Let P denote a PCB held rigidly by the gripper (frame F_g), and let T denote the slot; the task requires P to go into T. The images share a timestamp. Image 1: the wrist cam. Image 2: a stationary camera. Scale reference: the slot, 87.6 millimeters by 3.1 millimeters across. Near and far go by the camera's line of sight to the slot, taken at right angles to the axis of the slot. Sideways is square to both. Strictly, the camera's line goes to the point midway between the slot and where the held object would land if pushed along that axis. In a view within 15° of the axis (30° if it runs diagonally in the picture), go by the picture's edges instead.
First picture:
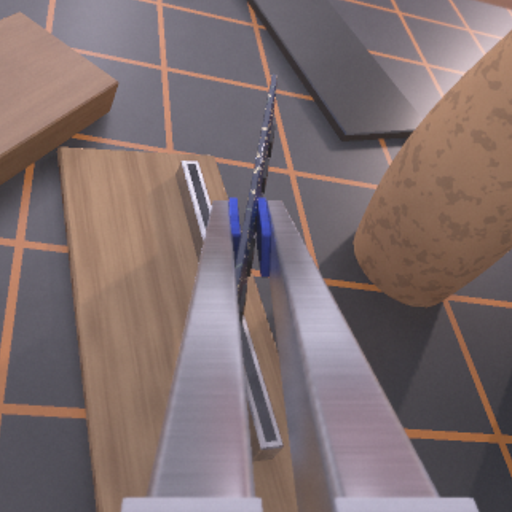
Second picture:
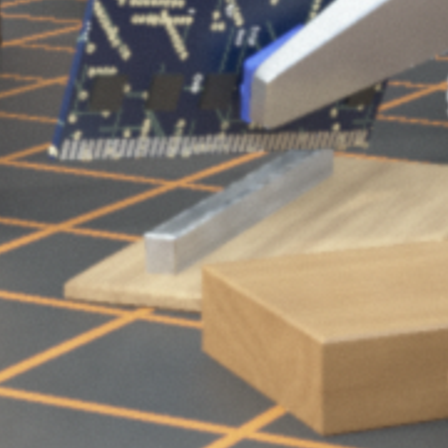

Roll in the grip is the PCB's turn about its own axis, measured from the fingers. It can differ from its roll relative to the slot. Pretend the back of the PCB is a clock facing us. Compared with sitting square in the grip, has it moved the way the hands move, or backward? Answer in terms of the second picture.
It has moved the way the hands move, 11°.
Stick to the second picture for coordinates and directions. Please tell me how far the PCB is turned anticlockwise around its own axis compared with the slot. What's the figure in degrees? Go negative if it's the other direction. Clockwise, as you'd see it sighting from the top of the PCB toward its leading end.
-25
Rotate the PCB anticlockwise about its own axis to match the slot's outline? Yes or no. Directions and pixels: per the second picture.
yes
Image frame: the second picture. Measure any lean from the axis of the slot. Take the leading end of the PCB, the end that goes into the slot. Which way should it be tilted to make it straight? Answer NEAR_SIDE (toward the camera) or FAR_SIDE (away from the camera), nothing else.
NEAR_SIDE
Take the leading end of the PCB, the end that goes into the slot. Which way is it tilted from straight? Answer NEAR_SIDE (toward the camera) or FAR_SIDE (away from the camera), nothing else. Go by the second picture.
FAR_SIDE
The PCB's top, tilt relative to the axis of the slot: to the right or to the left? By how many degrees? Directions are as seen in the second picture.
17° right
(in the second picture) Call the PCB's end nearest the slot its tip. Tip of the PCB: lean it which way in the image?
Right
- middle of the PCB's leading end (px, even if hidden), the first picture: (247,263)
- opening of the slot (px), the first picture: (225,280)
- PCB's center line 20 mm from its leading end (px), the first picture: (251,219)
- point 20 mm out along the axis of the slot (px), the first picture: (250,237)
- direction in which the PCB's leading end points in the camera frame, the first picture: [0.00, 0.73, 0.68]
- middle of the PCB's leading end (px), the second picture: (219,152)
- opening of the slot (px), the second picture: (247,183)
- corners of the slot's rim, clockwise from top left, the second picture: (156,232), (310,141), (324,142), (172,233)
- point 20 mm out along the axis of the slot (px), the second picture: (246,79)
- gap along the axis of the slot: 6 mm
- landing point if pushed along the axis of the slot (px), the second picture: (220,182)
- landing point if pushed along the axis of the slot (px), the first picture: (240,275)
